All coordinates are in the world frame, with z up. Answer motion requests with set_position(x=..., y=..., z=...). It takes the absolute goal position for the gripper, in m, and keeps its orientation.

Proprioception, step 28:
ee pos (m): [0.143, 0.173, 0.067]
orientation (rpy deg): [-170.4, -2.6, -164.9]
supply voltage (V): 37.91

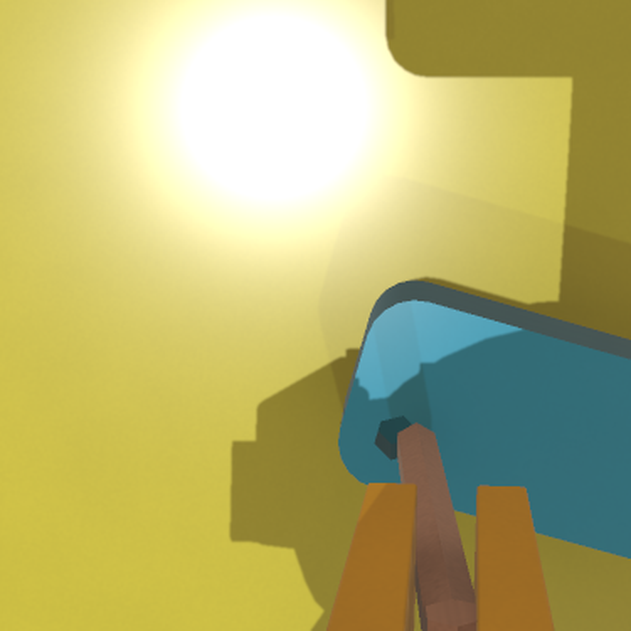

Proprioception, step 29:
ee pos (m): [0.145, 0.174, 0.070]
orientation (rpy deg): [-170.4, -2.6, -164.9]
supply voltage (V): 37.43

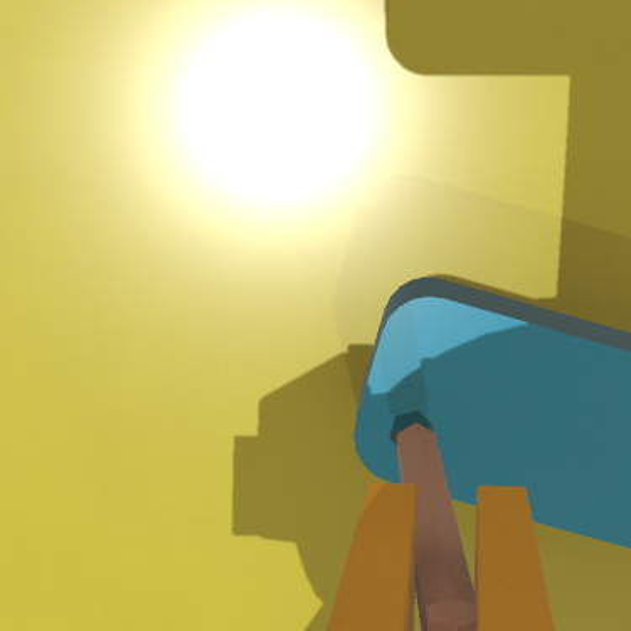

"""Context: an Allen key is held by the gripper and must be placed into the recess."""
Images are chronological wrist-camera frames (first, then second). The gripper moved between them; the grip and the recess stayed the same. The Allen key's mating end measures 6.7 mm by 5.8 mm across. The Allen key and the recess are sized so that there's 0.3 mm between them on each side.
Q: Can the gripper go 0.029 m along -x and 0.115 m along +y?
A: set_position(x=0.116, y=0.289, z=0.070)

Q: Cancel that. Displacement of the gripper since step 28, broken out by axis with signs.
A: [0.002, 0.001, 0.003]
